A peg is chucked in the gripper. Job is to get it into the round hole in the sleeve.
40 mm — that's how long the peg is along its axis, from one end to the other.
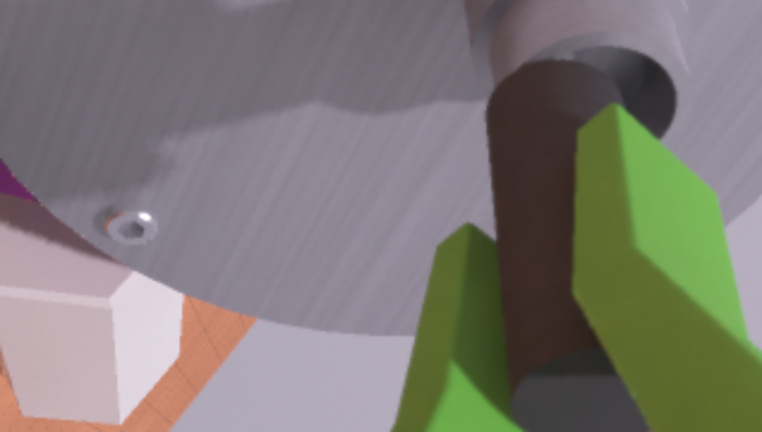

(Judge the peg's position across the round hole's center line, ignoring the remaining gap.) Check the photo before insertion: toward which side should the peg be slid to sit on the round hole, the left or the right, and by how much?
The right, 5 mm
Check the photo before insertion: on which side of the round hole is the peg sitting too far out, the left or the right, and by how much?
The left, 5 mm
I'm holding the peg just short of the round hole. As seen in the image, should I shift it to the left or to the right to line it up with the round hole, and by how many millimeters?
To the right, 5 mm
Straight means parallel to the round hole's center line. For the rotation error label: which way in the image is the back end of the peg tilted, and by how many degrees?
Left, 2°
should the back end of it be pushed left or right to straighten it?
right
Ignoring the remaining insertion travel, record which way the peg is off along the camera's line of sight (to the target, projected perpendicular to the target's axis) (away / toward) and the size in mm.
Toward, 1 mm
